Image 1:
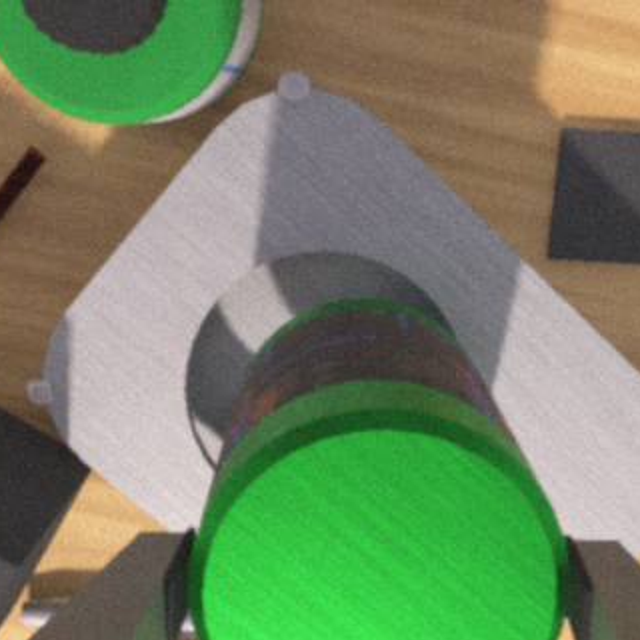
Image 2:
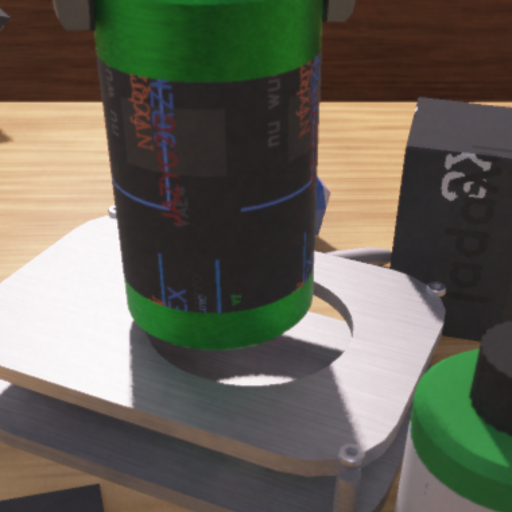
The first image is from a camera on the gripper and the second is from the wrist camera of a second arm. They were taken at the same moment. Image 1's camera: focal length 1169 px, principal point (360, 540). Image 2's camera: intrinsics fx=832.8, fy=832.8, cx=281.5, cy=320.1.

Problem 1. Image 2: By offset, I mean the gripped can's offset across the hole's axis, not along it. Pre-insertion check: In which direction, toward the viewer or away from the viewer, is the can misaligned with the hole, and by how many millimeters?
Away from the viewer, 2.1 mm
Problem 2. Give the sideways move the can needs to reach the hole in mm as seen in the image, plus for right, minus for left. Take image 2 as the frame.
+7.3 mm
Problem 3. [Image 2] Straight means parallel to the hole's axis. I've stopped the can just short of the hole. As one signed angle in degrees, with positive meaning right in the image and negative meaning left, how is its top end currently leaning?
-2°
